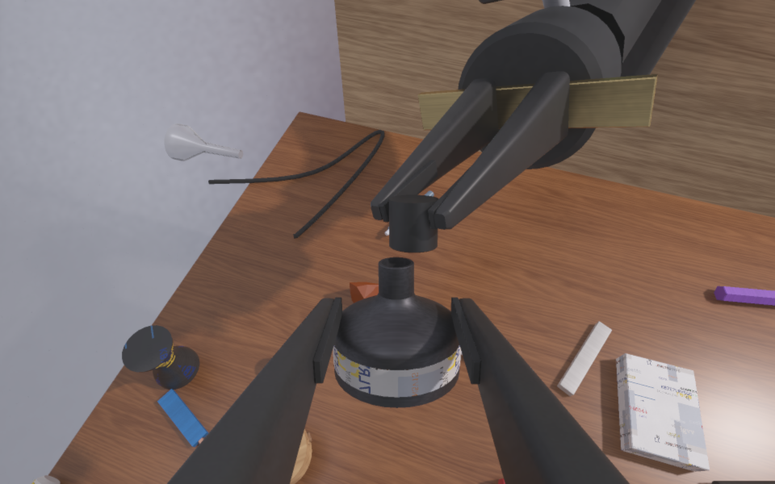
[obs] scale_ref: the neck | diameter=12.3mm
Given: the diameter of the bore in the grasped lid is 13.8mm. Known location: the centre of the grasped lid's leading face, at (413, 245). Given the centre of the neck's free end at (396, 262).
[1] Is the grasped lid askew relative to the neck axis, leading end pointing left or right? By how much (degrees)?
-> 0 degrees
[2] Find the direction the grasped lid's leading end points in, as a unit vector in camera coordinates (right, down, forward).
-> [0.01, 0.96, 0.26]
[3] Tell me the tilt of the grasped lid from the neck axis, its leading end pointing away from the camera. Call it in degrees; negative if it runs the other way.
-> 0
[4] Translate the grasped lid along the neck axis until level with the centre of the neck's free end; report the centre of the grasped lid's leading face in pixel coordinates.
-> (413, 253)
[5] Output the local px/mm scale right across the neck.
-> 2.9
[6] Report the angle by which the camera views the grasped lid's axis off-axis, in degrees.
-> 74
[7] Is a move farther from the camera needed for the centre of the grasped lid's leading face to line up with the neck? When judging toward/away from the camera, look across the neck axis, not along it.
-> no
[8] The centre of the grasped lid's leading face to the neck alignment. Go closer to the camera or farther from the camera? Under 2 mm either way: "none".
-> closer
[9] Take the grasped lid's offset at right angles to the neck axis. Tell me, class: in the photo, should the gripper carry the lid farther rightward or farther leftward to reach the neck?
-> It should carry it farther leftward.
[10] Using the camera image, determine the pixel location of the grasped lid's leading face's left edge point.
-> (389, 245)
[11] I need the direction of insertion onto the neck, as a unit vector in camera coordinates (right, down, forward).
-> [0.01, 0.96, 0.26]
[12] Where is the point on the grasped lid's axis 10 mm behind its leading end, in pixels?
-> (413, 219)
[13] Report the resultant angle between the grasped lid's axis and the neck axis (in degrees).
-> 0
